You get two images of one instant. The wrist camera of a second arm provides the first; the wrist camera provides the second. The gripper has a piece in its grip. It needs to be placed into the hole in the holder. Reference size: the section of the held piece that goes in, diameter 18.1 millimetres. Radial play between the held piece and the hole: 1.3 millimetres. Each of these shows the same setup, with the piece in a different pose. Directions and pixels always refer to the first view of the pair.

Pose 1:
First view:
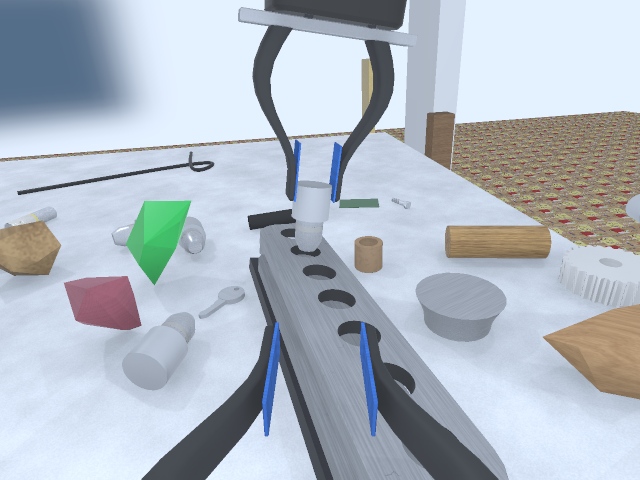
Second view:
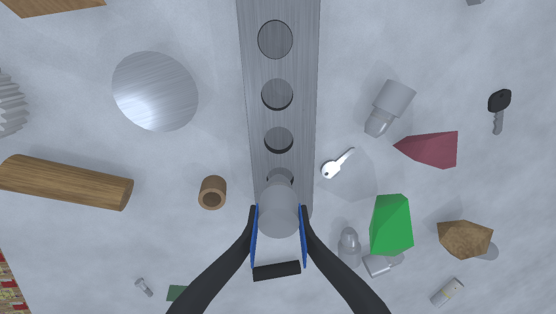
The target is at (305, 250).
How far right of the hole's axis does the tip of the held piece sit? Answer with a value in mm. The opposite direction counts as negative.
+0.9
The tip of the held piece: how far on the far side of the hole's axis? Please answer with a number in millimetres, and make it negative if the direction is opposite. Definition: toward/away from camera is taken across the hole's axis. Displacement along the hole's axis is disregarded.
+0.3
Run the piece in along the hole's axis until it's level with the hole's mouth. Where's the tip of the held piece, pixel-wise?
(307, 250)
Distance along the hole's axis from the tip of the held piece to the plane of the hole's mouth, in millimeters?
1.5 mm

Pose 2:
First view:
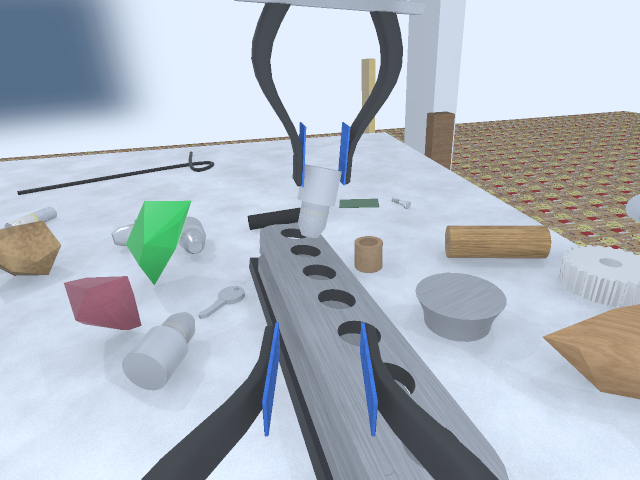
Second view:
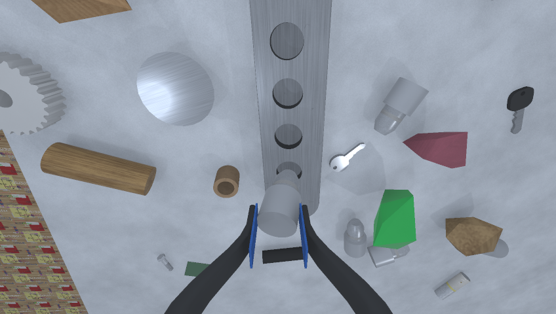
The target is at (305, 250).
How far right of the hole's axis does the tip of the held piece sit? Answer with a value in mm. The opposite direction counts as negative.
+1.7
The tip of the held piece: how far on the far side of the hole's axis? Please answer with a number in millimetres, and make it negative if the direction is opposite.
-6.6
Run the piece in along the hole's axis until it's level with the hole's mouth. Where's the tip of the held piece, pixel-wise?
(307, 255)
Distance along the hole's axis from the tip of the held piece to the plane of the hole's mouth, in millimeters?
13.8 mm

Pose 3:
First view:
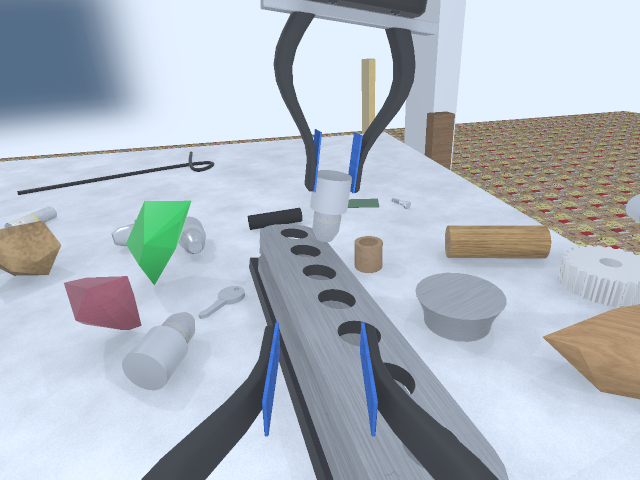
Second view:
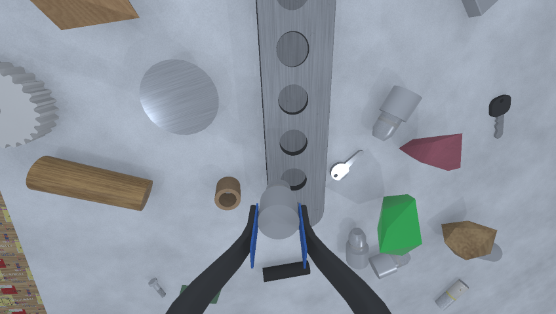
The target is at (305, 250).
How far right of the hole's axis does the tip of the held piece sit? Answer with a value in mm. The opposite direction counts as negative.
+11.7
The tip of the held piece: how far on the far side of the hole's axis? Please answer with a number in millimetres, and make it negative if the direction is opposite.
+3.6
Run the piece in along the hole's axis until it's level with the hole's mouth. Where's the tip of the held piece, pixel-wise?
(323, 250)
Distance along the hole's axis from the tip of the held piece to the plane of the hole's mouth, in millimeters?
8.9 mm

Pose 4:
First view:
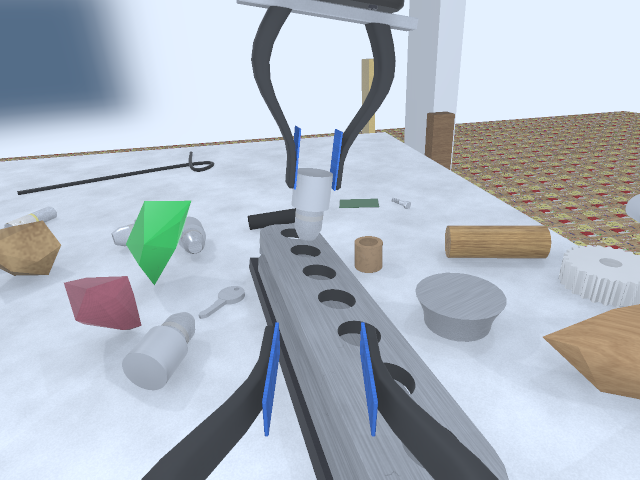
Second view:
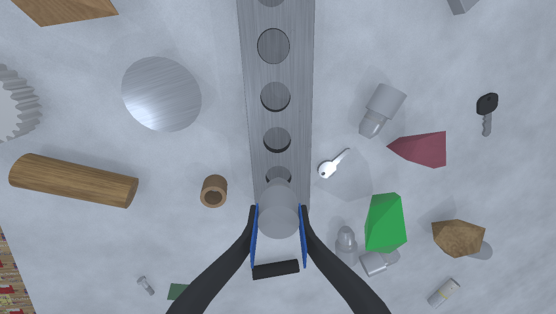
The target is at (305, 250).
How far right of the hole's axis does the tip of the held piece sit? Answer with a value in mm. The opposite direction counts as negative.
0.0
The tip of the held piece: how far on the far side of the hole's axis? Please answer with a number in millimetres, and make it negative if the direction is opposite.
0.0
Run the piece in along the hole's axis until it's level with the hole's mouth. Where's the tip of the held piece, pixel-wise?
(305, 250)
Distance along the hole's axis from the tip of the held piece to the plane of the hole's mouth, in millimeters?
9.8 mm

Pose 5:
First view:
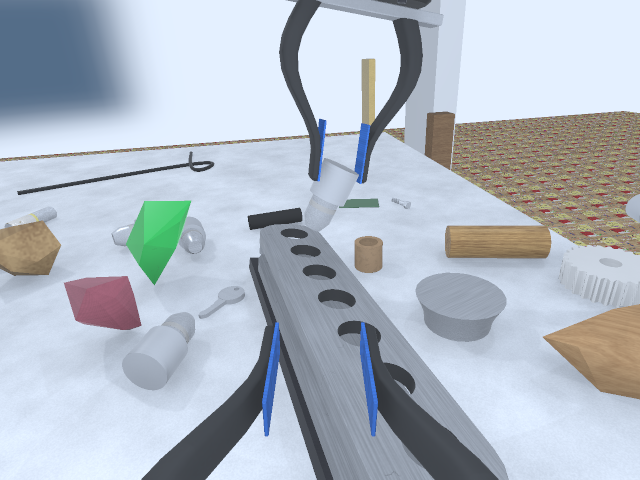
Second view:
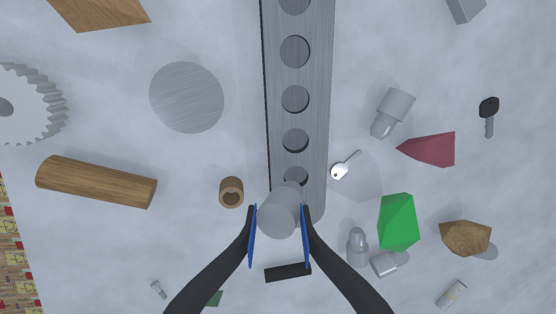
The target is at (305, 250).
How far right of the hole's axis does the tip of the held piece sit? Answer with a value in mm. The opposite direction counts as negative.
+3.0
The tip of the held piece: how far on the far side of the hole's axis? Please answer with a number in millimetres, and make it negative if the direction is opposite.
+1.0
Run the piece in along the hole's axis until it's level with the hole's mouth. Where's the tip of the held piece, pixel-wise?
(310, 250)
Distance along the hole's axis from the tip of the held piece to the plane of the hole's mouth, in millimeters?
17.0 mm
